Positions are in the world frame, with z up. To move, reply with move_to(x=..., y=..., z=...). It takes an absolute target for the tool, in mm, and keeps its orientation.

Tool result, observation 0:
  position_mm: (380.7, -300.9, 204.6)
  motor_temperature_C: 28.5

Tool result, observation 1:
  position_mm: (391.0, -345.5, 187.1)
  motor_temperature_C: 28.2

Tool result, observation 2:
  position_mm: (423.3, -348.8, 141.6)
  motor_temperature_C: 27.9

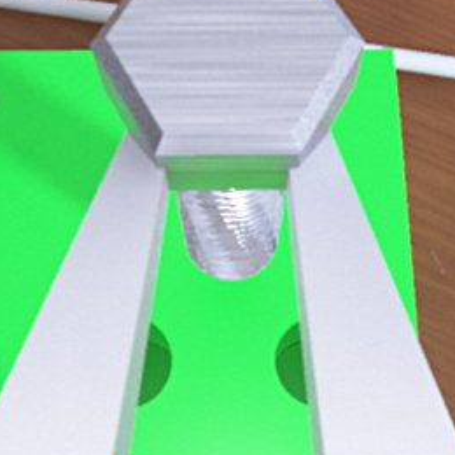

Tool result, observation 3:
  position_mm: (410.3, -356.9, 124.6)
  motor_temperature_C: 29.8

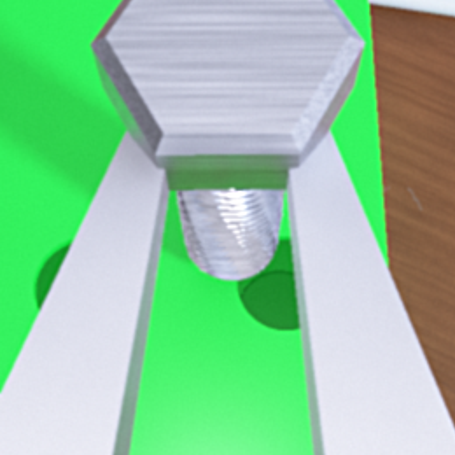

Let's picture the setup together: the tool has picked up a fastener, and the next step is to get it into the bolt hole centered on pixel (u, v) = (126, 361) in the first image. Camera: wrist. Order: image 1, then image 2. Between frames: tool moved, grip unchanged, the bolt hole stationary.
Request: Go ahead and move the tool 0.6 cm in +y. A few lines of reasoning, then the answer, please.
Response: Now at (410.3, -356.9, 124.6)
Move by (0.0, 6.0, 0.0)
x: 410.3 + 0.0 = 410.3
y: -356.9 + 6.0 = -350.9
z: 124.6 + 0.0 = 124.6
Answer: move_to(x=410.3, y=-350.9, z=124.6)
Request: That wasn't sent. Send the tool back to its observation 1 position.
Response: move_to(x=391.0, y=-345.5, z=187.1)
